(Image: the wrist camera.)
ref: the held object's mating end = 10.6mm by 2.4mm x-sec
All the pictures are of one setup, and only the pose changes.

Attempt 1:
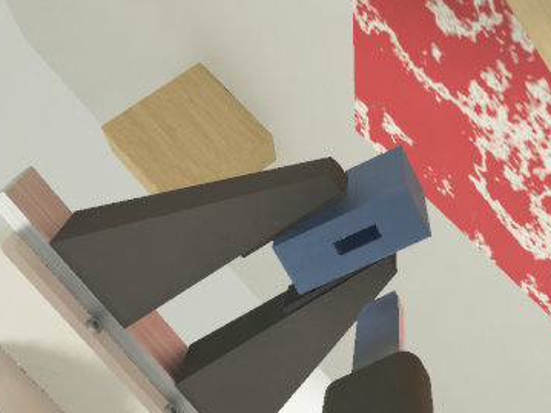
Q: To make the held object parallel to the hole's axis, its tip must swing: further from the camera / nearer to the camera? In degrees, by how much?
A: 8° nearer
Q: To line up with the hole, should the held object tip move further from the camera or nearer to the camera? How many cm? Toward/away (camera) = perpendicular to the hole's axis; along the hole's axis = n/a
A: 0.41 cm nearer
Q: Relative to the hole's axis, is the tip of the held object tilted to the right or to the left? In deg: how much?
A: 2° right
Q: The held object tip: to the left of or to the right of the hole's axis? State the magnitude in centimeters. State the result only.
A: 0.55 cm right
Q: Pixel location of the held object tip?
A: x=380, y=299

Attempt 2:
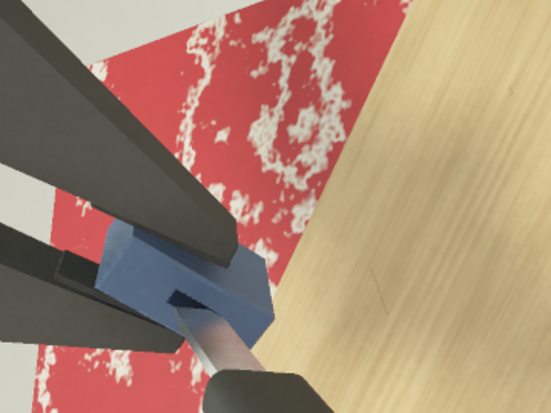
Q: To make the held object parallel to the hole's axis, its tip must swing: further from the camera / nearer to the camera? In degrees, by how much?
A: 9° nearer
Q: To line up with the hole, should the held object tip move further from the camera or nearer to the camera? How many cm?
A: 0.16 cm further
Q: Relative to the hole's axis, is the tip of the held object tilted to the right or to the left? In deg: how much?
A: 14° left
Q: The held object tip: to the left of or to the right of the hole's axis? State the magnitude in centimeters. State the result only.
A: 0.03 cm left
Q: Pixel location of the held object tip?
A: x=192, y=310

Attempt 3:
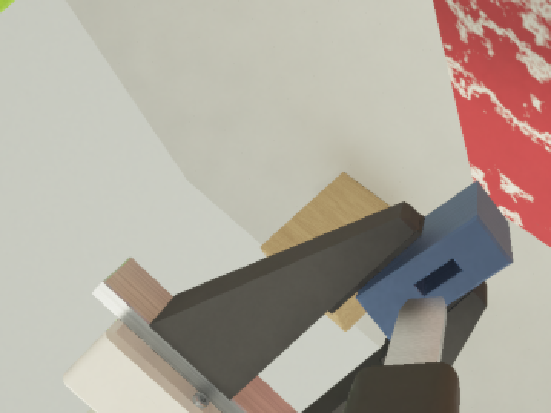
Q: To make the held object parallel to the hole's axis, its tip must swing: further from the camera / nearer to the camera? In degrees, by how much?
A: 2° nearer
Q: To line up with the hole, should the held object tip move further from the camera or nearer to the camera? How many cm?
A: 0.14 cm further
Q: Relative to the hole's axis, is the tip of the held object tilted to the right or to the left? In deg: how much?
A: 1° right
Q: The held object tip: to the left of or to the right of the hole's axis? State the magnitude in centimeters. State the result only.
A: 0.23 cm left
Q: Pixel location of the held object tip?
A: x=425, y=300

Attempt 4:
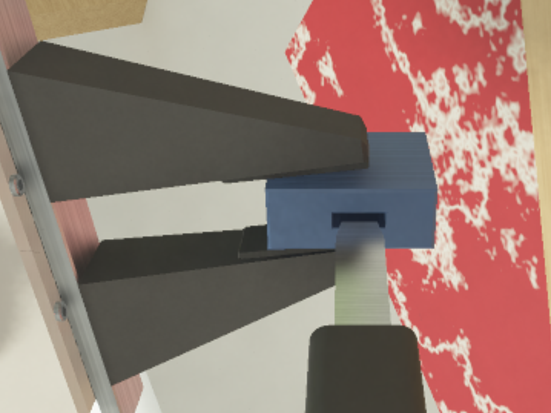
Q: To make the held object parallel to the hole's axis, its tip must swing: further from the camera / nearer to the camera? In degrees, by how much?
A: 0°
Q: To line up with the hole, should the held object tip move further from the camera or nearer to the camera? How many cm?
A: 0.00 cm
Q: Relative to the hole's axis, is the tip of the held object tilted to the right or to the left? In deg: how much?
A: 0°
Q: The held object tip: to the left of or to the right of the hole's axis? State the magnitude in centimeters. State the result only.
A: 0.00 cm
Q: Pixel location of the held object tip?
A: x=359, y=224

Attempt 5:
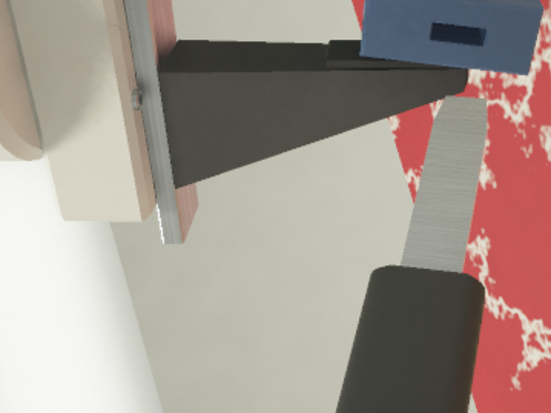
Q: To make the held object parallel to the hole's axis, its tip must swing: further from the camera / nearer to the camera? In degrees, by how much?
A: 15° further
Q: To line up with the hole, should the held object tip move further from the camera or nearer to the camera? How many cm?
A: 0.40 cm nearer
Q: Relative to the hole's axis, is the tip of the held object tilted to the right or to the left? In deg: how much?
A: 14° right
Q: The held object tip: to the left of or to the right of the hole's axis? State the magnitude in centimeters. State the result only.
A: 0.09 cm left
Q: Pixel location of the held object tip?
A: x=466, y=99

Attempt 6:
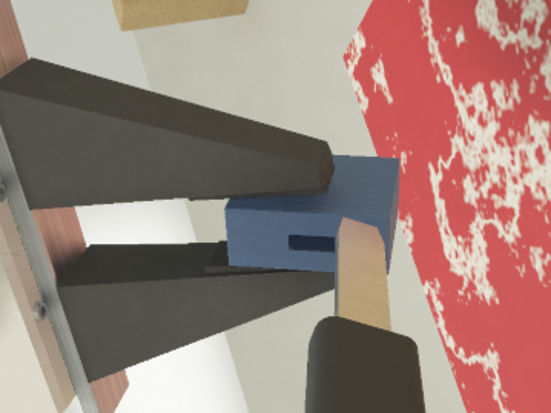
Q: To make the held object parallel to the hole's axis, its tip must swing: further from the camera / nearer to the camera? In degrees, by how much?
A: 2° nearer
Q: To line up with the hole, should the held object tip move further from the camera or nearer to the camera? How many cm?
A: 1.02 cm further
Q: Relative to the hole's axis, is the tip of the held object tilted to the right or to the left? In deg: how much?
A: 7° left
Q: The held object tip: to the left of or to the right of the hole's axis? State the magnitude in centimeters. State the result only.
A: 0.89 cm right
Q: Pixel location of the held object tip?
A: x=359, y=224

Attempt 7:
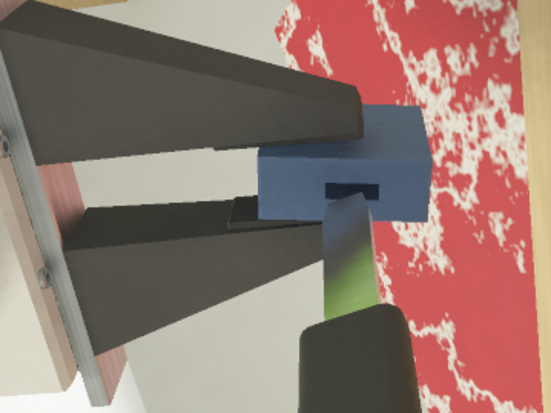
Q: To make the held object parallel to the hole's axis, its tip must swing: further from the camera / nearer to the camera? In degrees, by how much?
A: 3° further
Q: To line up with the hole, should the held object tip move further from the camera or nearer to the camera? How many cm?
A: 0.08 cm nearer
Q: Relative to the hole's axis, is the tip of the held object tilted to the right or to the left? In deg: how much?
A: 1° left
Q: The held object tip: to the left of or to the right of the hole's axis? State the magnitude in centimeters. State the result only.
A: 0.15 cm left
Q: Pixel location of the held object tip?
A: x=345, y=199

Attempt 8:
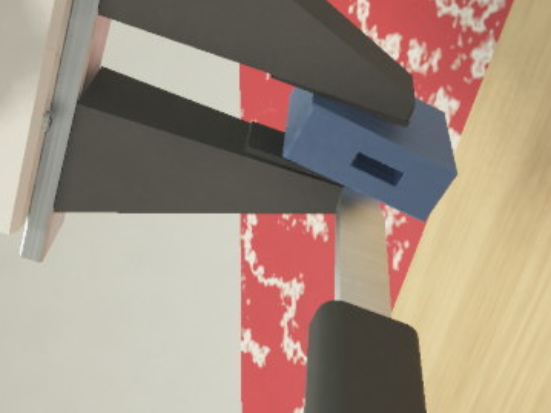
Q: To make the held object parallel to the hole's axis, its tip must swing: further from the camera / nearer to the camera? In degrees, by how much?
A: 0°
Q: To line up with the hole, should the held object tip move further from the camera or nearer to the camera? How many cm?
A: 0.17 cm further
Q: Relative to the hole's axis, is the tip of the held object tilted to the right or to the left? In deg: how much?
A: 0°
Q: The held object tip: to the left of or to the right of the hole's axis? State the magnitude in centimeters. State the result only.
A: 0.43 cm left
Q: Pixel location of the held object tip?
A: x=359, y=195
